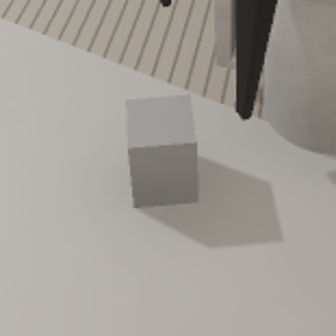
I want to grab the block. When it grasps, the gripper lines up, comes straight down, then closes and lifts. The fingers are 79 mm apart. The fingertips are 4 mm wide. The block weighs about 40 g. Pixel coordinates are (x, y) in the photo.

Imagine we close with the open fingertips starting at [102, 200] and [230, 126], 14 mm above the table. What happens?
It's held firmly, and lifts cleanly.
